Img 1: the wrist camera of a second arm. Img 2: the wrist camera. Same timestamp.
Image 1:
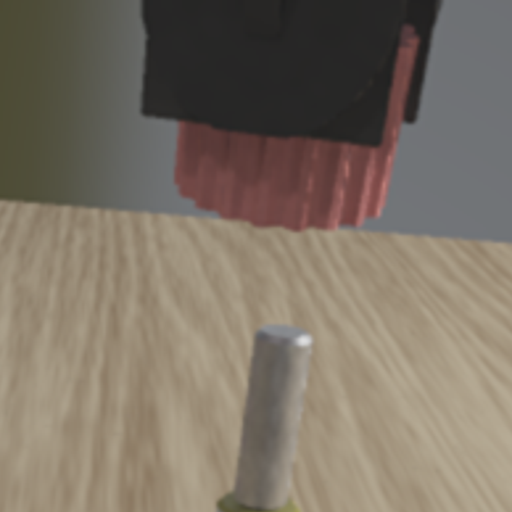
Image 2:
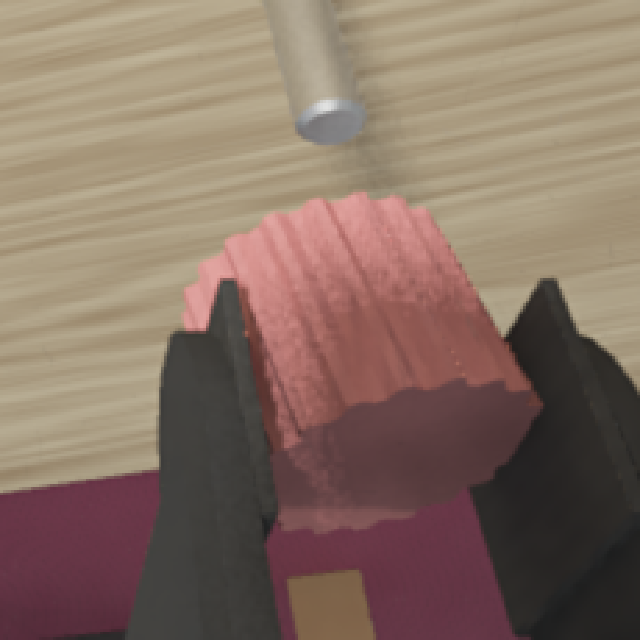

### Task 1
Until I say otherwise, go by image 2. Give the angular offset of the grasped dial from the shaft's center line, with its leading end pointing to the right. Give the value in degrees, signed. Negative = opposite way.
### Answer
-10

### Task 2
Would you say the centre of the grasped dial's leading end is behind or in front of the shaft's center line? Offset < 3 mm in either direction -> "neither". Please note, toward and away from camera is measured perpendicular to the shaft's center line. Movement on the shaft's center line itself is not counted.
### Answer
neither

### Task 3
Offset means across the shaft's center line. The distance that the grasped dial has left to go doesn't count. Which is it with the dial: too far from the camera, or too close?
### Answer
Too far from the camera, 1.9 mm.

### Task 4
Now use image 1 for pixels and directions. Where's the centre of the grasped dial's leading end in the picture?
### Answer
[278, 190]

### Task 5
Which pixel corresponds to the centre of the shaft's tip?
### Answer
[284, 330]

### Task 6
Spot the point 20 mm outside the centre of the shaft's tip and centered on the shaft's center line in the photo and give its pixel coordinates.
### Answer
[314, 127]

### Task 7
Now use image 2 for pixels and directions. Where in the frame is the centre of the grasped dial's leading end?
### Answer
[310, 279]

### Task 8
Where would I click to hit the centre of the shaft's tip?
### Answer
[332, 127]

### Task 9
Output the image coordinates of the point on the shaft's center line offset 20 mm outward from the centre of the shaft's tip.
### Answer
[391, 333]

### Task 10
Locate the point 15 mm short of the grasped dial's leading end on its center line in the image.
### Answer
[389, 451]

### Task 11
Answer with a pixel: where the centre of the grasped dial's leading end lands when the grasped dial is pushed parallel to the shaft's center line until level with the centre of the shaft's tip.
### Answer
[280, 152]

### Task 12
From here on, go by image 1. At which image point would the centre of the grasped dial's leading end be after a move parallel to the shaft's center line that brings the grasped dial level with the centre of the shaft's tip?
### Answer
[261, 317]

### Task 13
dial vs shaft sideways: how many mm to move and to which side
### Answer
2.6 mm, right

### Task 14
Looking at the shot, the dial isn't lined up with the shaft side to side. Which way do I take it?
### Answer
Right

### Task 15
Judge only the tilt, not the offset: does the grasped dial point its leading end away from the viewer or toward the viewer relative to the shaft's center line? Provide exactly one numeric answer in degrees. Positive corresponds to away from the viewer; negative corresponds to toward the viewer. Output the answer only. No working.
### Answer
10

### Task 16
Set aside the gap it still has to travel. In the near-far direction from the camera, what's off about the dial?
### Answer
It's too far from the camera.
